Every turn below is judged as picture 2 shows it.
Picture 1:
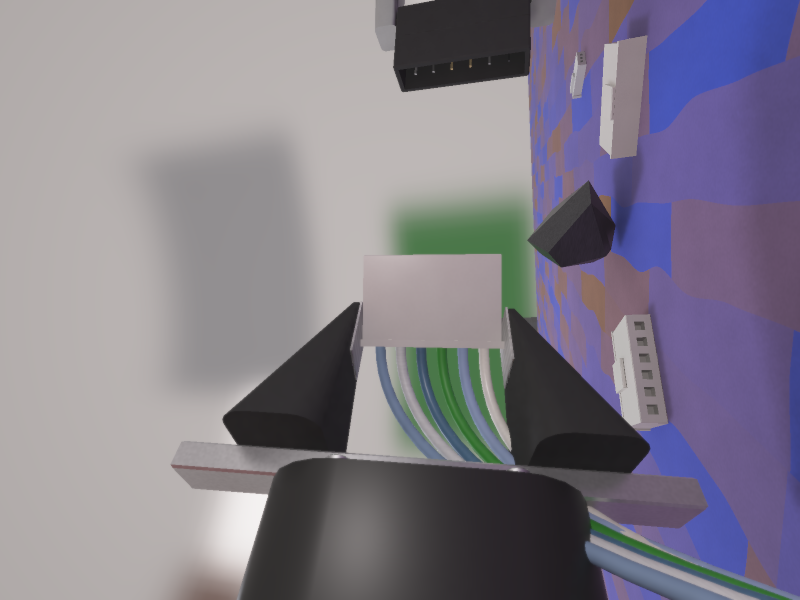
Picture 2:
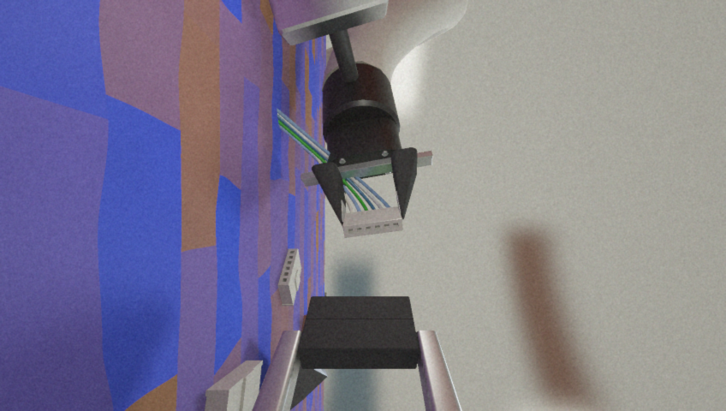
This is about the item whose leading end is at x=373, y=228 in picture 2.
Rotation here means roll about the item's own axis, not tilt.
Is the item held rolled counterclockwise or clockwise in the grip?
Clockwise

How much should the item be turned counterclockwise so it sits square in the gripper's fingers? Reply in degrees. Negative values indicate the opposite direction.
2
